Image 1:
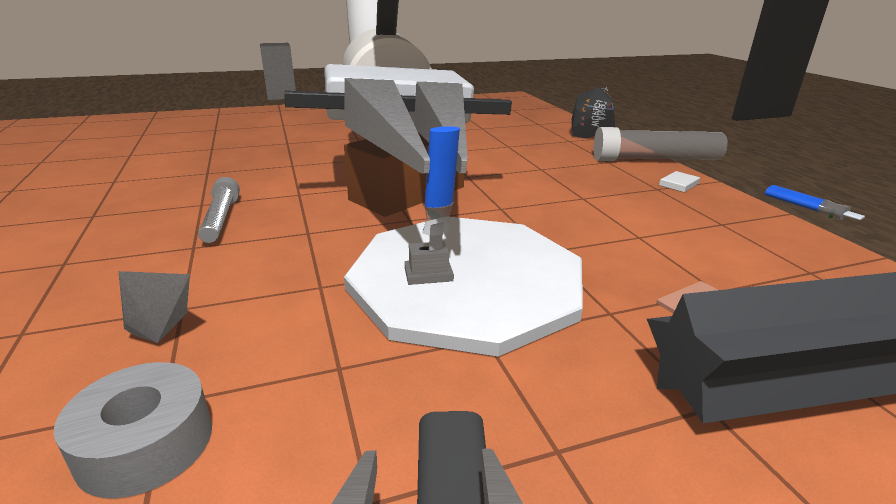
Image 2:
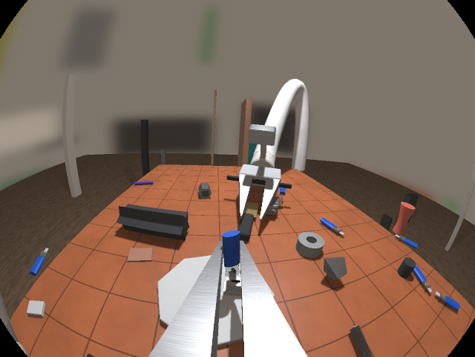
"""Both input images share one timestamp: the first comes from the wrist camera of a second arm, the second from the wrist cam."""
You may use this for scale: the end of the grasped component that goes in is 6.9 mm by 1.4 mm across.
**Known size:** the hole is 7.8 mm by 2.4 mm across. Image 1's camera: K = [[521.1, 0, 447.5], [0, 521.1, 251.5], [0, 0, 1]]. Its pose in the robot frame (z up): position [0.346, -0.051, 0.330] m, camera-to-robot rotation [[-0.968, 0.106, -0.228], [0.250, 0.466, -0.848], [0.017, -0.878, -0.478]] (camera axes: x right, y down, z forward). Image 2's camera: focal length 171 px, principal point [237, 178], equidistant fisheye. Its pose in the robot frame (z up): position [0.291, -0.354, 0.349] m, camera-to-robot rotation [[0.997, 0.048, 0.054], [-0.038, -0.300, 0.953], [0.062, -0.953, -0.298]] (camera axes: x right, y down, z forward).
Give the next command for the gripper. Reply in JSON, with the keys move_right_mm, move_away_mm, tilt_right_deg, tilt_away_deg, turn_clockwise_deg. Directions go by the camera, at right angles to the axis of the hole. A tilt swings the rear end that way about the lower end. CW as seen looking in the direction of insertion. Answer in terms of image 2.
{"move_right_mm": 2.8, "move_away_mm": -1.6, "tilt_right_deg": 4, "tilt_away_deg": 0, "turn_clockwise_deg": 27}
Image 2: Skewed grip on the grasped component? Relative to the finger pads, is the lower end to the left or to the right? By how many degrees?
0.0 deg
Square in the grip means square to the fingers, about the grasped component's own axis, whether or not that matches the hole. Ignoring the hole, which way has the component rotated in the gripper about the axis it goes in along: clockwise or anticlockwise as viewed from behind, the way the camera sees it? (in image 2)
anticlockwise
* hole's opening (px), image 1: [428, 248]
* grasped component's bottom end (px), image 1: [435, 248]
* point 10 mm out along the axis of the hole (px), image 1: [428, 227]
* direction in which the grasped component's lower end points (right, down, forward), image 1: [-0.09, 0.88, 0.46]
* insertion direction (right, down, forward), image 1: [-0.02, 0.88, 0.48]
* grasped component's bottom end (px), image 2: [232, 279]
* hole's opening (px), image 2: [235, 281]
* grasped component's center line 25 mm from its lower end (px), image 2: [232, 260]
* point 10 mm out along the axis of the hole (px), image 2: [236, 274]
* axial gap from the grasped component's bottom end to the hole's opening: 0.4 mm
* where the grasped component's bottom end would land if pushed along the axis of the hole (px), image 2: [232, 279]
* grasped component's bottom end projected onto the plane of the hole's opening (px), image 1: [435, 249]
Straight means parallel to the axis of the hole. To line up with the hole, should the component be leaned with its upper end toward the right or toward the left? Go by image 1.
Its upper end should be leaned toward the left.
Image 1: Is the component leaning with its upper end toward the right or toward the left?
Its upper end is leaning toward the right.
